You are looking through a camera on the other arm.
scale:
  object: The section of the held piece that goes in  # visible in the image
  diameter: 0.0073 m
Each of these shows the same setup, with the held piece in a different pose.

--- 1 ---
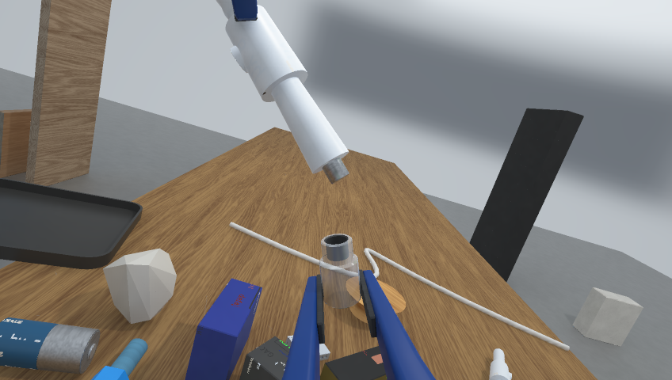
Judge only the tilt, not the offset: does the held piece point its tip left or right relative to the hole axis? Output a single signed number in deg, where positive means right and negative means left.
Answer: +25
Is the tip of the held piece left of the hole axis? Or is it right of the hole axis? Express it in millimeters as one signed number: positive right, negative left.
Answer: +3.7
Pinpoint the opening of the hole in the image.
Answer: [336, 239]

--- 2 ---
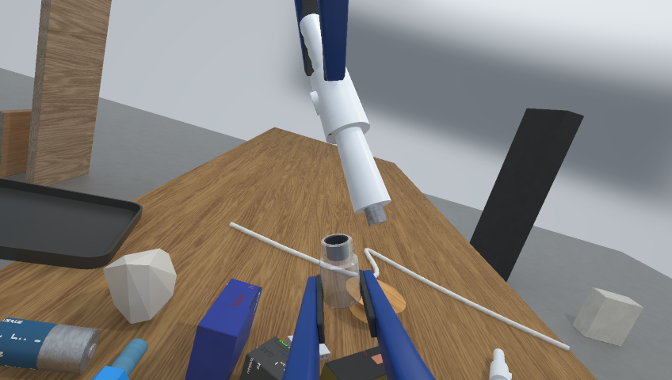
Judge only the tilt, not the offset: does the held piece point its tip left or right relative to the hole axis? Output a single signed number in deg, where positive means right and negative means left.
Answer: +13
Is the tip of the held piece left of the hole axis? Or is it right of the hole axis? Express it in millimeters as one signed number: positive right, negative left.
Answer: +15.8
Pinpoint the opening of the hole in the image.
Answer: [336, 239]

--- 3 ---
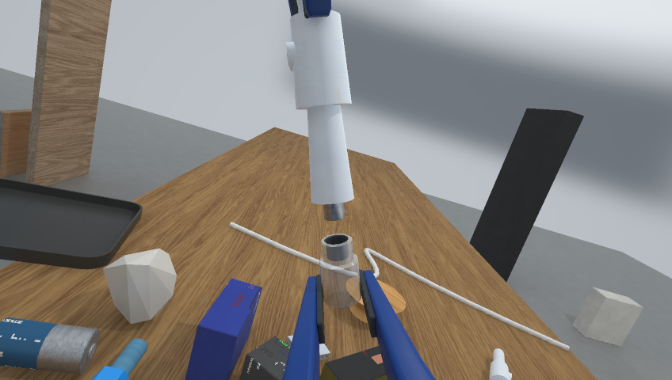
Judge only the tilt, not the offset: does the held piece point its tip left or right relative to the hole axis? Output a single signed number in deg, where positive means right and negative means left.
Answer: 0
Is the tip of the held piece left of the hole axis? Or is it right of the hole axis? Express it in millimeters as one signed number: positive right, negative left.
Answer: +0.2
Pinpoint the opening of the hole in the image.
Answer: [336, 239]

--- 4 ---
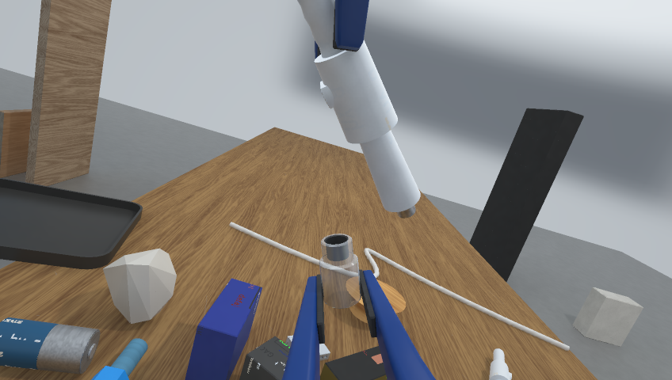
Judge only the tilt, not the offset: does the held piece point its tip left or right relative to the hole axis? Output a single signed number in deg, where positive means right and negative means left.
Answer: +18
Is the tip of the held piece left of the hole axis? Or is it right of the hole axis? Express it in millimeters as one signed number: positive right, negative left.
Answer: +26.8
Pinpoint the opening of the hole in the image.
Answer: [336, 239]

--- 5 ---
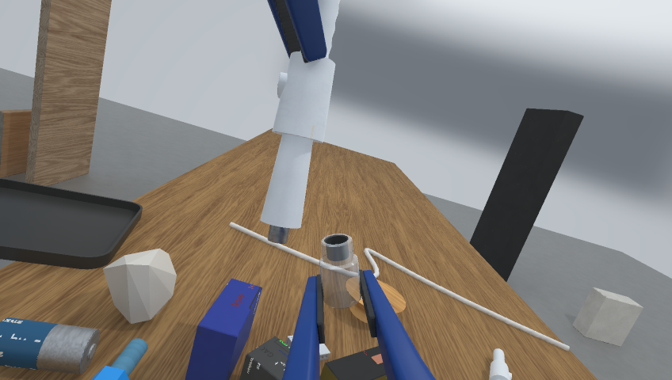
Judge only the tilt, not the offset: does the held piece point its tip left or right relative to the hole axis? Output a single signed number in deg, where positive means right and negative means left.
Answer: -19
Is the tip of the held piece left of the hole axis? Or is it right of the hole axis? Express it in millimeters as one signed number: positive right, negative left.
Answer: -21.0
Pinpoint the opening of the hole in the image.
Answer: [336, 239]
